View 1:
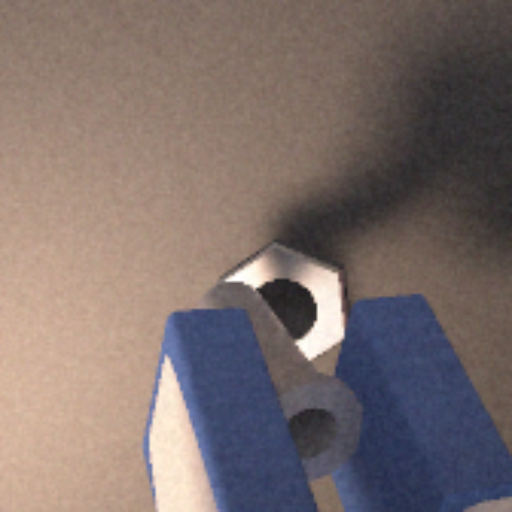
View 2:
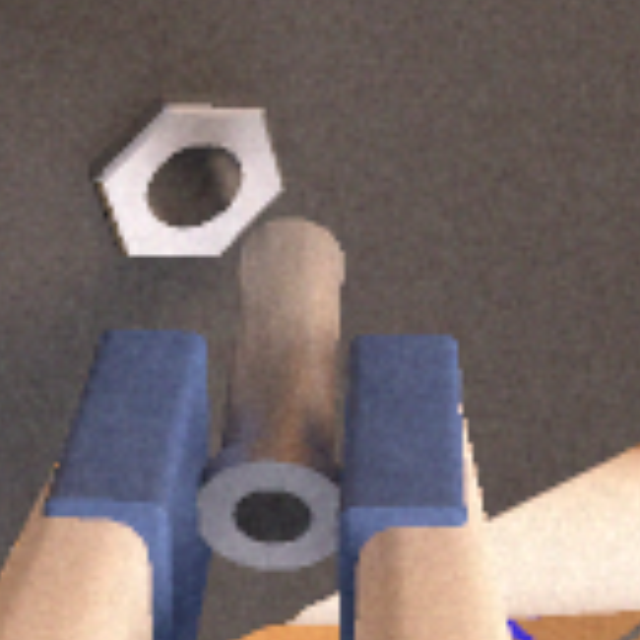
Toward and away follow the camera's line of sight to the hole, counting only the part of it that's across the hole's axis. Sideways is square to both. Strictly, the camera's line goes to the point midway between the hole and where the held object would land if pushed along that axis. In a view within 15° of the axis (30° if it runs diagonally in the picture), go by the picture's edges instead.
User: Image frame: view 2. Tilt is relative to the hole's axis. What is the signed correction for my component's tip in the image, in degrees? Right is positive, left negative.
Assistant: -22°
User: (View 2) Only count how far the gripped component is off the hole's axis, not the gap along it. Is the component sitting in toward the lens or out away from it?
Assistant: out
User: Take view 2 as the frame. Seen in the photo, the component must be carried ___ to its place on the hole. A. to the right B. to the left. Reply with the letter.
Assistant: B
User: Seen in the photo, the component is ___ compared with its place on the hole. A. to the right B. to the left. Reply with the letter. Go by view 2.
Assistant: A
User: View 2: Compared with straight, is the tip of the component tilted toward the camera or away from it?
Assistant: The tip is tilted 13° away from the camera.
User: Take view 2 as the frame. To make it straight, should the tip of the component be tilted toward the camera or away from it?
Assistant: The tip should be tilted 13° toward the camera.
